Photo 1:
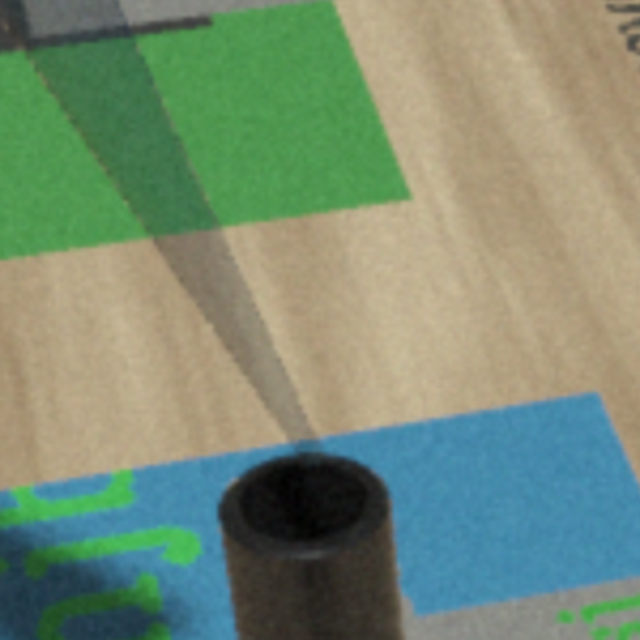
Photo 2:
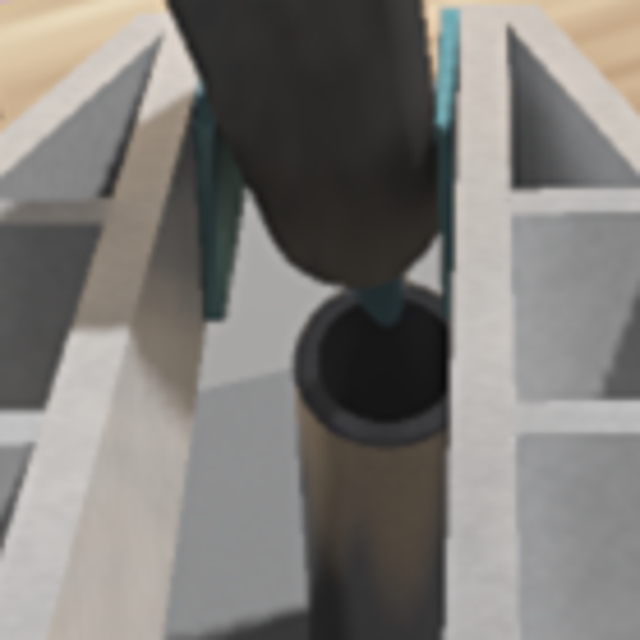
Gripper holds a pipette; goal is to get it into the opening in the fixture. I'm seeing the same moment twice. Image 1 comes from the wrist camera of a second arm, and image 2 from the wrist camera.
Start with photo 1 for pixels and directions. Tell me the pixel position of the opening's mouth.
(304, 501)
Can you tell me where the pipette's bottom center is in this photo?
(314, 459)
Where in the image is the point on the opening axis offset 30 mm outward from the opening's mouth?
(263, 173)
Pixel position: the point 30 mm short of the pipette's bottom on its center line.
(130, 133)
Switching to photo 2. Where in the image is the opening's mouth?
(387, 359)
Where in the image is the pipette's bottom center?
(387, 313)
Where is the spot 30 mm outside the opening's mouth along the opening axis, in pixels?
(383, 133)
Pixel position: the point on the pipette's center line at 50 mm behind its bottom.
(351, 184)
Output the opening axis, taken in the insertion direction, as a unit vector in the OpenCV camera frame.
[0.00, 0.66, 0.75]
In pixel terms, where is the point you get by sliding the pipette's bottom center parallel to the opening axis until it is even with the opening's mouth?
(388, 343)
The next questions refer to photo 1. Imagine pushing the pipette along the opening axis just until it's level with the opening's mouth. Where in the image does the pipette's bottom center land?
(319, 502)
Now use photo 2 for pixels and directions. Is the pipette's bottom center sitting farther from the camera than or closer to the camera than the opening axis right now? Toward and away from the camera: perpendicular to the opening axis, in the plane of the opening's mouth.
Farther
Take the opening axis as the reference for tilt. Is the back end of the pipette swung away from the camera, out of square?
No
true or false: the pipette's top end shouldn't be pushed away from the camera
false
